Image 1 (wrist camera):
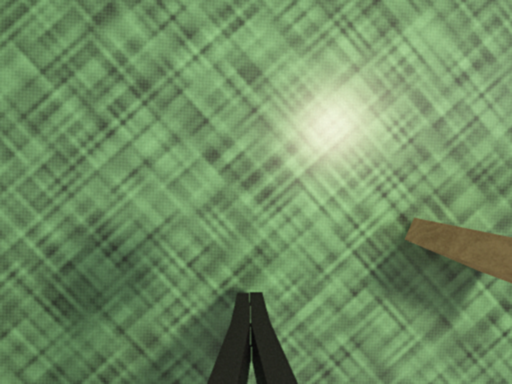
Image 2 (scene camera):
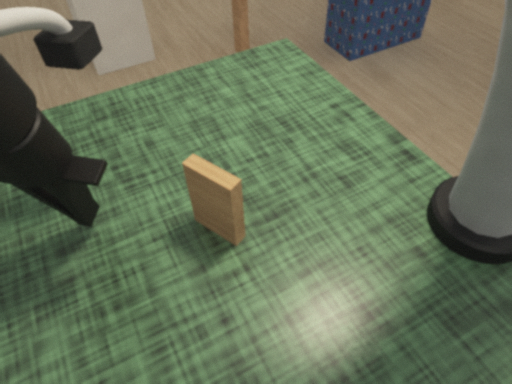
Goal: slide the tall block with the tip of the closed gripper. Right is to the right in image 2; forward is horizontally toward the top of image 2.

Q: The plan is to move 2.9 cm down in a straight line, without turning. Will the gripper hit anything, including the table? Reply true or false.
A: true
